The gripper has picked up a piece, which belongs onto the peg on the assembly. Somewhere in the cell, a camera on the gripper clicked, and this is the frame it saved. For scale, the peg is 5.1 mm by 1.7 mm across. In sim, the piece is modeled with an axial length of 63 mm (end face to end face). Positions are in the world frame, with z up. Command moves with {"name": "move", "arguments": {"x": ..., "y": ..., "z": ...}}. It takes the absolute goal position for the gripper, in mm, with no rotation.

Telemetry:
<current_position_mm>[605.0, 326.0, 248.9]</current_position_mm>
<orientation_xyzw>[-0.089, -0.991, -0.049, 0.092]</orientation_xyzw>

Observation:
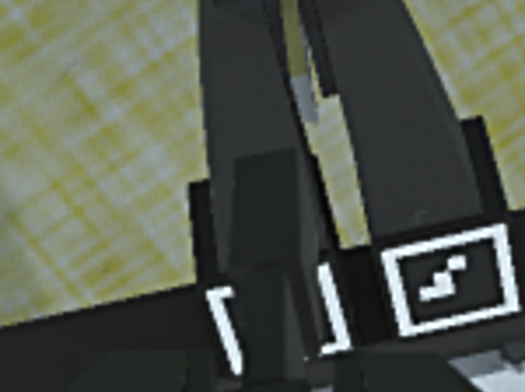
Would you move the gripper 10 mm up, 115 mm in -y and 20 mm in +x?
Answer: {"name": "move", "arguments": {"x": 625.0, "y": 211.0, "z": 258.9}}
